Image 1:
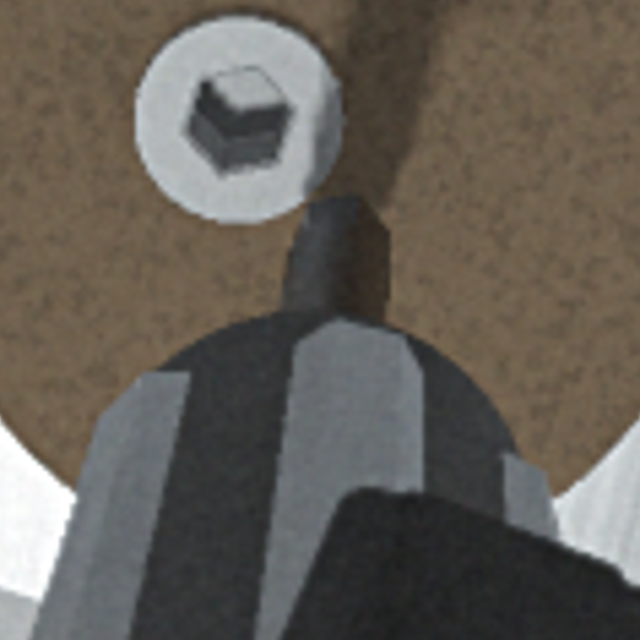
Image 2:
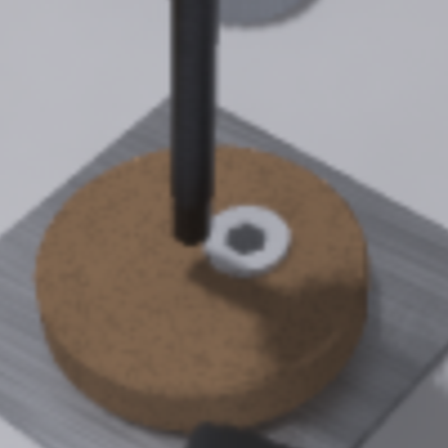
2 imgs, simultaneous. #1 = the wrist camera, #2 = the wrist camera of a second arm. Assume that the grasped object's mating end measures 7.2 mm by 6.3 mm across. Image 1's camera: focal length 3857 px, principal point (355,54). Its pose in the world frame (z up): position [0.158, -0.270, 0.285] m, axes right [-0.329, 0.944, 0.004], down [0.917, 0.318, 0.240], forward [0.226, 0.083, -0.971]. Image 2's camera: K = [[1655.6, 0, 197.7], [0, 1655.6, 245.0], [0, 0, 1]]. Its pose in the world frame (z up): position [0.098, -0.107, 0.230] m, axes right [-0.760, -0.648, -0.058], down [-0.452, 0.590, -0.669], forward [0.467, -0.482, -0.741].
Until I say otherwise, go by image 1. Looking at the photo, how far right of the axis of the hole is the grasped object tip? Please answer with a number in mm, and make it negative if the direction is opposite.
+8
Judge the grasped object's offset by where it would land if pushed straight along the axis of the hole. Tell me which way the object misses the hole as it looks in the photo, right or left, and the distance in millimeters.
Right, 8 millimeters
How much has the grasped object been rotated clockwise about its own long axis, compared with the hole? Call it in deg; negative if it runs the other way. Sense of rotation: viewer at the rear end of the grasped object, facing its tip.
+2
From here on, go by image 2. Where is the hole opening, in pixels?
(246,237)
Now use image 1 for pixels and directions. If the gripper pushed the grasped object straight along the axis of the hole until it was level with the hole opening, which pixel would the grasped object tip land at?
(340,213)
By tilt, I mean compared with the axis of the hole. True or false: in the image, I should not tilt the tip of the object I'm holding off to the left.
False
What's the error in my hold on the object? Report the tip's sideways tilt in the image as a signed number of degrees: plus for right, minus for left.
2°
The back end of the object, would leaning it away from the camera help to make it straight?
Yes
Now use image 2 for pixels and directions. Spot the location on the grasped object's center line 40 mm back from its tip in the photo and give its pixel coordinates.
(194,57)
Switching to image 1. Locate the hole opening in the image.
(239,121)
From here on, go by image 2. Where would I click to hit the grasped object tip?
(192,233)
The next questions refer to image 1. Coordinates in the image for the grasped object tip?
(340,238)
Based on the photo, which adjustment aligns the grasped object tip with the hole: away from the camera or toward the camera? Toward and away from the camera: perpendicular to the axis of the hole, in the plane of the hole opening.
Toward
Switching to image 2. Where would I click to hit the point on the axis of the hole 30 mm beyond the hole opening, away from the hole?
(239,112)
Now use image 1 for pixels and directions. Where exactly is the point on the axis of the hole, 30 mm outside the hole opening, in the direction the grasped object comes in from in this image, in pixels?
(227,241)
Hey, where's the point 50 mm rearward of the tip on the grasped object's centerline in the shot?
(320,432)
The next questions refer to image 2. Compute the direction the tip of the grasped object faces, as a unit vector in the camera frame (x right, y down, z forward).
[-0.01, 0.67, 0.74]
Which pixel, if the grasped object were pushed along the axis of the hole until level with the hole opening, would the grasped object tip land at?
(194,258)
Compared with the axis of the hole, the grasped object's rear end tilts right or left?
Right
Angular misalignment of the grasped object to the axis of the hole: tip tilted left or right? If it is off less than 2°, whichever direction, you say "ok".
Left
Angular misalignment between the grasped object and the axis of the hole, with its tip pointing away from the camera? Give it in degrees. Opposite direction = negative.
0
